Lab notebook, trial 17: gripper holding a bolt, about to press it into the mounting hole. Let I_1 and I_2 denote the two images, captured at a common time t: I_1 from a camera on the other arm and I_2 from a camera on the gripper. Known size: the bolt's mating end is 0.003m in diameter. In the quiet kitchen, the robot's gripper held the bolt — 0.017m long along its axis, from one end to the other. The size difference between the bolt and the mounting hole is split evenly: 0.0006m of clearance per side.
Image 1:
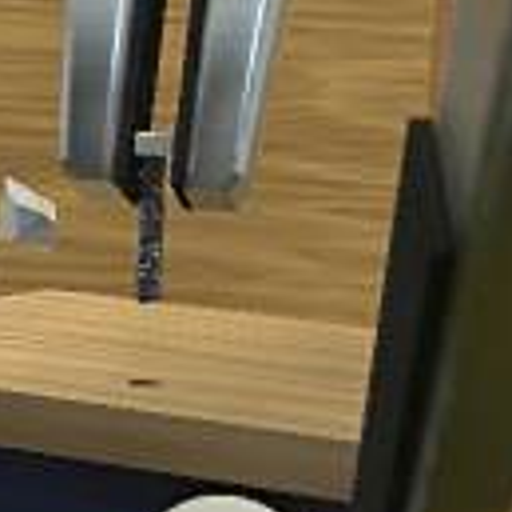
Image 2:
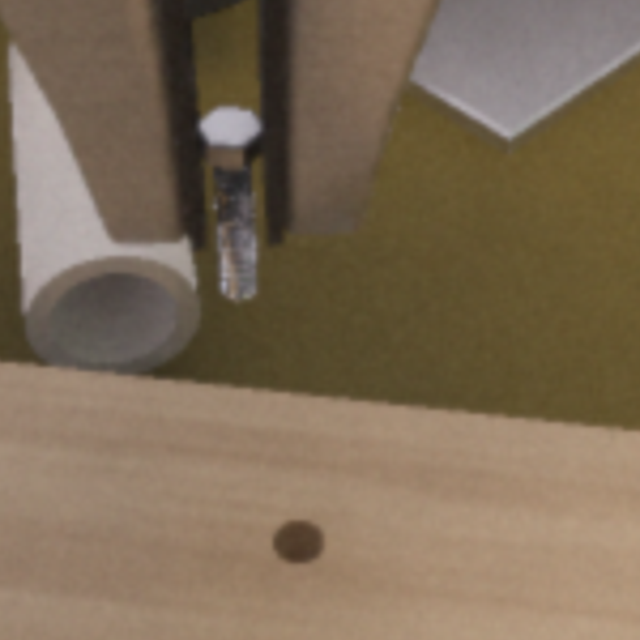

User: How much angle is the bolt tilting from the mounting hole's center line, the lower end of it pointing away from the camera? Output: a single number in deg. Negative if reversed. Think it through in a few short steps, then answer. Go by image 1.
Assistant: If it were straight, the bolt would be seen about 83° from end-on
It's seen about 83° from end-on
Its tail end leans 83 - 83 = 0°
Final answer: 0
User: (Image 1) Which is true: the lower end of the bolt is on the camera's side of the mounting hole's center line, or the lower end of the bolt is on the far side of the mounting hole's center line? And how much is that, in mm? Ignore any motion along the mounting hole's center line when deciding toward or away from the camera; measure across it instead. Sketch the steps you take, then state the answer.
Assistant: Image 1: lower end at [147, 302], mounting hole at [144, 383]
Image 2: lower end at [239, 288], mounting hole at [298, 541]
Let g be the gap along the axis, d the offset away from image 1's camera, and s the offset to the right in image 1
s ≈ -0.1 mm
In image 1 it looks 8.6 mm out along the axis: 0.98 g + 0.17 d = 8.6
In image 2 it looks 20.6 mm out along the axis: 0.57 g - 0.79 d - 0.21 s = 20.6
Solving: g = 11.8 mm, d = -17.5 mm
Final answer: 17.5 mm to the camera's side
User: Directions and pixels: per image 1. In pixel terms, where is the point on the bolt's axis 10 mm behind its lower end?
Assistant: [152, 206]
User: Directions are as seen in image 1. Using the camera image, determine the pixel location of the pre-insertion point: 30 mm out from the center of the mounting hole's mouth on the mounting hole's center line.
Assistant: [157, 121]
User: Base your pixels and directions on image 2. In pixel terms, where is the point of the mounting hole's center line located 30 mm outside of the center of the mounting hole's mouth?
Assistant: [293, 277]
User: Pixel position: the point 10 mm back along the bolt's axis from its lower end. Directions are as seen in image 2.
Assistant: [234, 199]
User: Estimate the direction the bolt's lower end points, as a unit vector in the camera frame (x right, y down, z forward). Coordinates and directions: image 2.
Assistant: [0.01, 0.74, 0.67]
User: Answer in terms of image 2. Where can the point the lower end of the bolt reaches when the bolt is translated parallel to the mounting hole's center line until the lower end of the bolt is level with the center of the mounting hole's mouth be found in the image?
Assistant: [244, 381]
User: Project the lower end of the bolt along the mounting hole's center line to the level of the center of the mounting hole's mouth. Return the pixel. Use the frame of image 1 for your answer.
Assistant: [142, 411]
